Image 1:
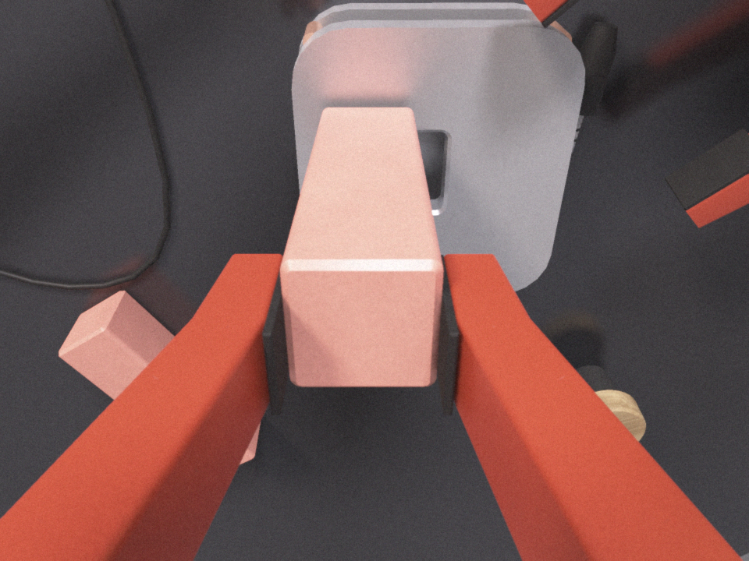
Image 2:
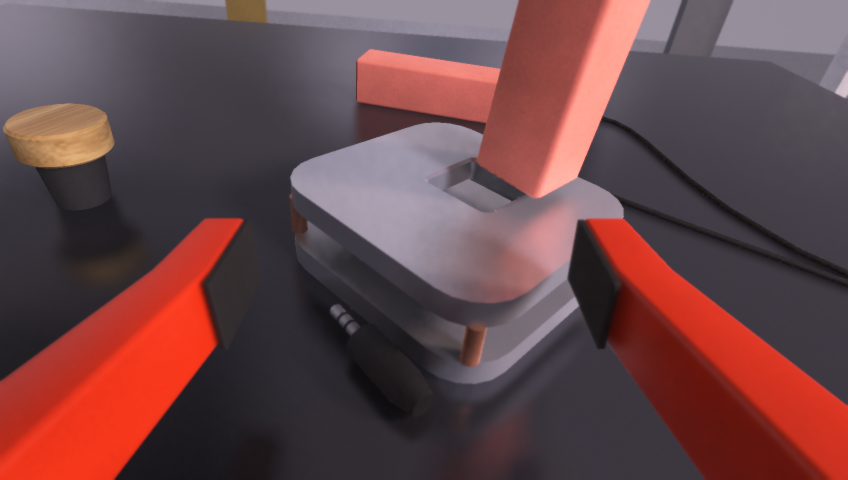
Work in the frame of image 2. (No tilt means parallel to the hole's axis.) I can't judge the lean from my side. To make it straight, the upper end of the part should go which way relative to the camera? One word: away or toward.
away
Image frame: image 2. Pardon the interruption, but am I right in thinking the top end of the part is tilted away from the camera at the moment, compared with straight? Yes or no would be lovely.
No
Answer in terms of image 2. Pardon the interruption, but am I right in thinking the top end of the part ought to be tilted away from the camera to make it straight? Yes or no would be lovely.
Yes
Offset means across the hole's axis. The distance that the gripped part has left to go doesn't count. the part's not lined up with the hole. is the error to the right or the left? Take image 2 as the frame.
to the right
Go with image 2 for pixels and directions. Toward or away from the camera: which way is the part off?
Away from the camera
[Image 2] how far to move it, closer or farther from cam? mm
closer, 3.5 mm
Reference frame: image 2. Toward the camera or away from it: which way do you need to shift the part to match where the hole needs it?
Toward
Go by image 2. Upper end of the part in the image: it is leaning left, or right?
right
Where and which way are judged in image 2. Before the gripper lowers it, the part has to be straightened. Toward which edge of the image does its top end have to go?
Left
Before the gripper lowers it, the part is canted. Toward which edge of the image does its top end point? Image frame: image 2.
Right
